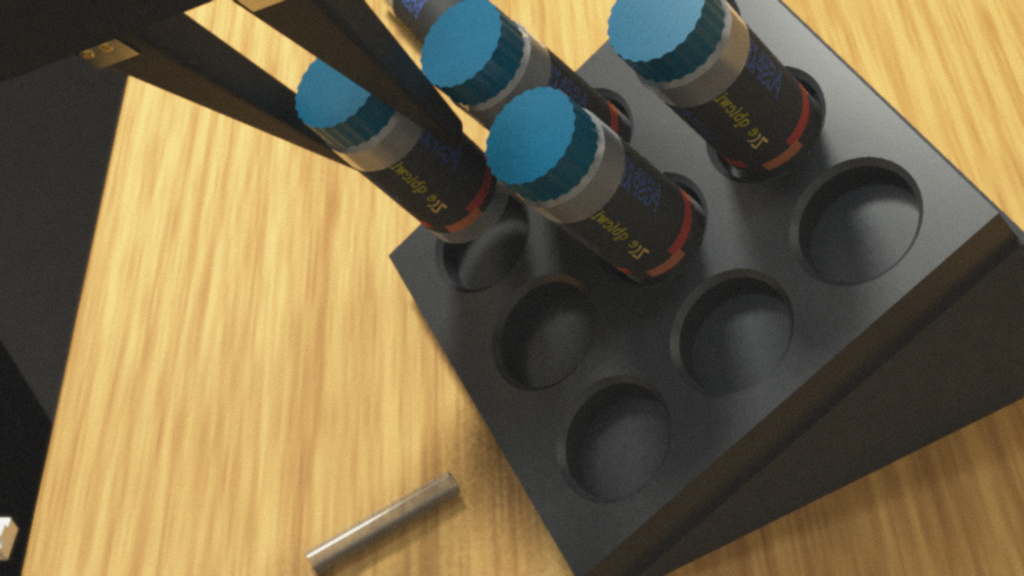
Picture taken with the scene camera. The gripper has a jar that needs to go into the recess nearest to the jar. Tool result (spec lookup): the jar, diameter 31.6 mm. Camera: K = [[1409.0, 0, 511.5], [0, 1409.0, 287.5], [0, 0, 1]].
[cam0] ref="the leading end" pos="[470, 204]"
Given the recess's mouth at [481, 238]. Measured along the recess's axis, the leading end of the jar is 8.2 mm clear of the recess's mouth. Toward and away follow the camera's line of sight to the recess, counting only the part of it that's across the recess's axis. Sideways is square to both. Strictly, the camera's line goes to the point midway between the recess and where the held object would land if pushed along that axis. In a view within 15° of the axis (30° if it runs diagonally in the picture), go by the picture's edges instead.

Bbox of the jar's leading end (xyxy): [436, 168, 506, 240]
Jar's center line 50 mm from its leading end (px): [389, 131]
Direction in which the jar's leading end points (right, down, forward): [0.48, 0.40, 0.78]
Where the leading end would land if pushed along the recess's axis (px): [484, 213]
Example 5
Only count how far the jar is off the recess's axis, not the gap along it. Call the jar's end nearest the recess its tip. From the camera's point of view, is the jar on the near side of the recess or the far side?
The far side.
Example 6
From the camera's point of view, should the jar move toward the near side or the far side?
Toward the near side.
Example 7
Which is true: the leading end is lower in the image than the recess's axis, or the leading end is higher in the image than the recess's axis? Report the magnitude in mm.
Higher, 7.7 mm
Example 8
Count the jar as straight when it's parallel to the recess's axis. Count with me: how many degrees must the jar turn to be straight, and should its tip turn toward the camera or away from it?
3.0 degrees, toward the camera.
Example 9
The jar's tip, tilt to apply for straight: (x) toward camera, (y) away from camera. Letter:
x
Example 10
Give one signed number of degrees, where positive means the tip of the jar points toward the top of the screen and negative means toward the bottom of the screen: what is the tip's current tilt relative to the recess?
-5.0
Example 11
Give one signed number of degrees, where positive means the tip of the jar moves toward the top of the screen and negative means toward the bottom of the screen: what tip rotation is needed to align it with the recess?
5.0
